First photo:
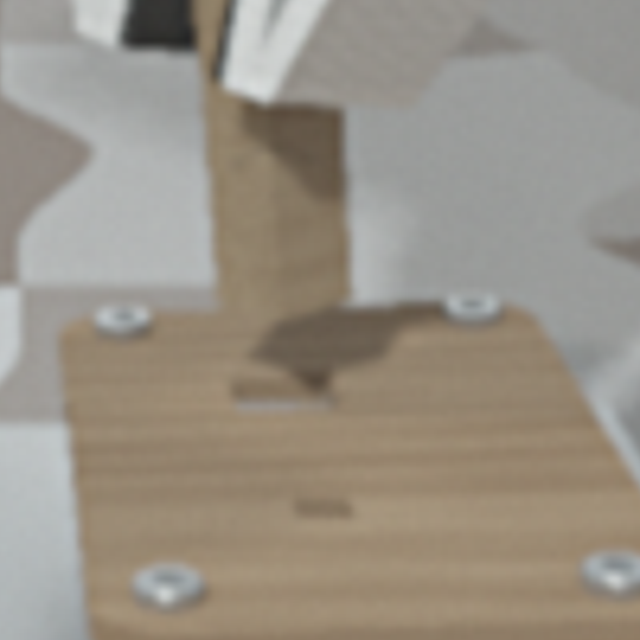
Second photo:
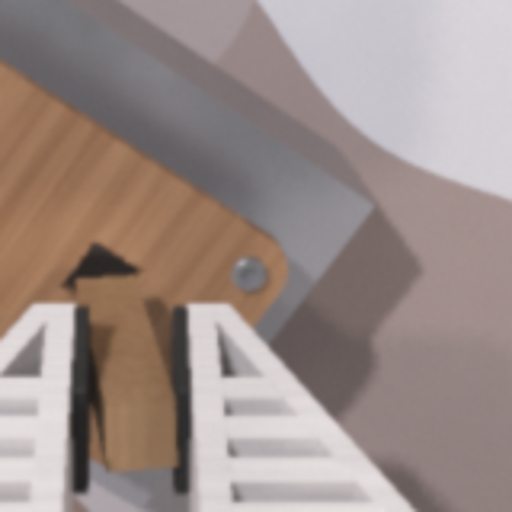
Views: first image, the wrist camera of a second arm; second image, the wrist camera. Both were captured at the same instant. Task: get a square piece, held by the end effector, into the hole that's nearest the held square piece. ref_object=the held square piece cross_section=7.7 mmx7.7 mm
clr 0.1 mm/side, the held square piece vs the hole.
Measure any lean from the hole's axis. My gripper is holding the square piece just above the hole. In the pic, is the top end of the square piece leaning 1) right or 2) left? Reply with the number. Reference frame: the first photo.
2
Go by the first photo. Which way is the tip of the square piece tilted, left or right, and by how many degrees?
Right, 3 degrees
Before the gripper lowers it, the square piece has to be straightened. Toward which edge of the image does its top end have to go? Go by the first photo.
Right
